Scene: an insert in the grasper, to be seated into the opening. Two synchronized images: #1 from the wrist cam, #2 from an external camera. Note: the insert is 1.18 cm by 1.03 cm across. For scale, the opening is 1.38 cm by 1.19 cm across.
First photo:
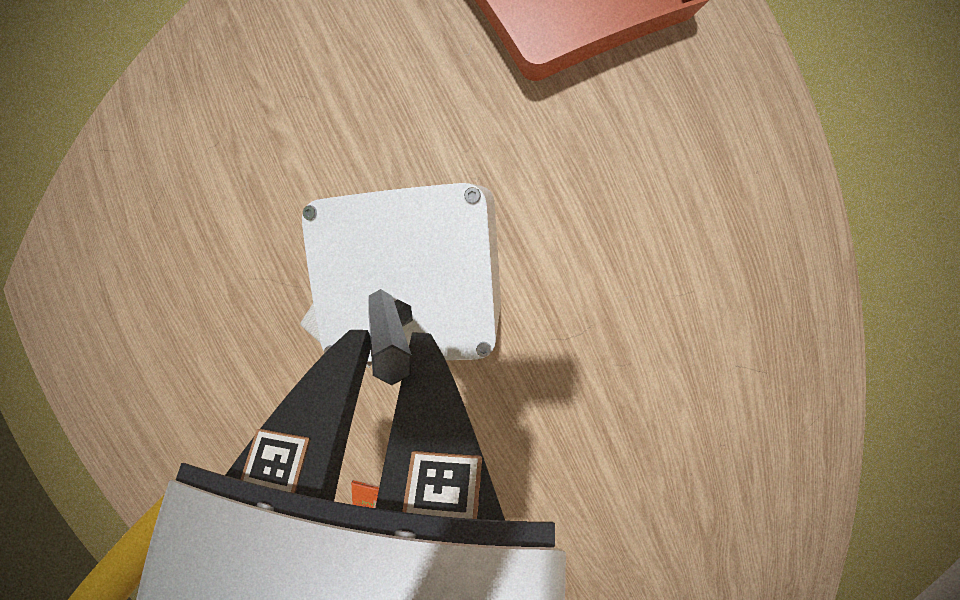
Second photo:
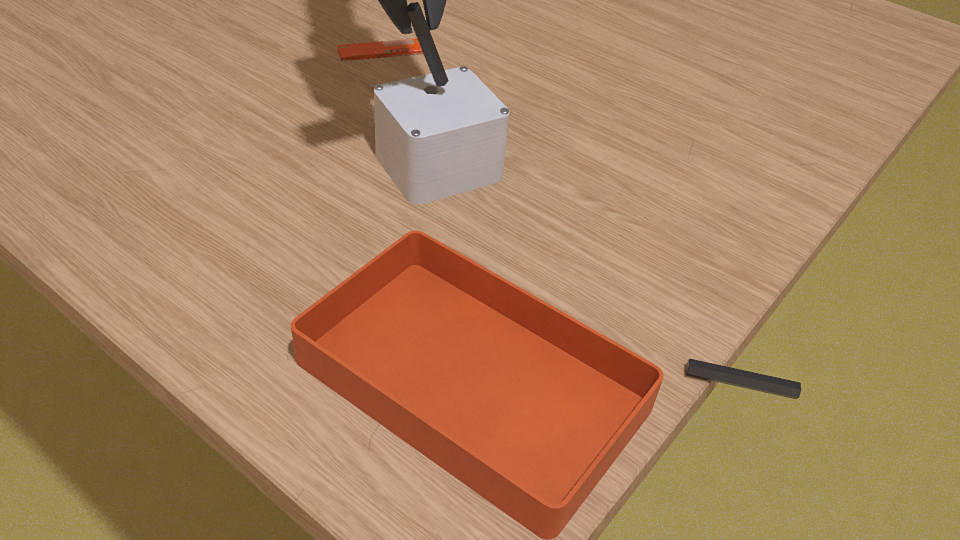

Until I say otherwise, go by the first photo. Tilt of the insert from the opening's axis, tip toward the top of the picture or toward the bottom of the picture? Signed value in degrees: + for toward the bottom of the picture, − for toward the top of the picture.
1.2
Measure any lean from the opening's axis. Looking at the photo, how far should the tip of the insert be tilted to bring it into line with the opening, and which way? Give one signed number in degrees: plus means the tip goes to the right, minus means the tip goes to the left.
20.9°
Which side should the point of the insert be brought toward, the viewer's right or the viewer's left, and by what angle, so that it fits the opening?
The viewer's right, 20.9°
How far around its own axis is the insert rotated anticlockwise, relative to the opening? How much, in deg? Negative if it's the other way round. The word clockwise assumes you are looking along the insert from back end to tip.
-9.0
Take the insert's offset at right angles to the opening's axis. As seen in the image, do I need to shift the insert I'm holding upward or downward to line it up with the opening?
downward
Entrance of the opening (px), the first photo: (399, 313)
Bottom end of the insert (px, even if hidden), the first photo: (380, 302)
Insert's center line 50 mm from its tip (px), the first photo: (387, 339)
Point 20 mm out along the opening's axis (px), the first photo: (386, 327)
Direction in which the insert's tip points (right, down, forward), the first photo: [-0.28, -0.23, 0.93]
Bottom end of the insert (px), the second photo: (441, 82)
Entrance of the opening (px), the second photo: (431, 90)
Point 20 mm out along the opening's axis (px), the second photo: (432, 67)
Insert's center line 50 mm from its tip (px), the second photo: (422, 30)
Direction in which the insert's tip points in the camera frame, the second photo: [0.26, 0.57, 0.78]
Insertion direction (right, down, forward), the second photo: [-0.06, 0.72, 0.69]
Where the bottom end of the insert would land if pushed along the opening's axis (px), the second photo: (441, 94)
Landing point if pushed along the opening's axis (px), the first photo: (387, 295)
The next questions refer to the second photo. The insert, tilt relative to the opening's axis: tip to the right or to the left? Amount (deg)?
Right, 18.7 degrees
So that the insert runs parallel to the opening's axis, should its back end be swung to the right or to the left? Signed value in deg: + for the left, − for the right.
-18.7
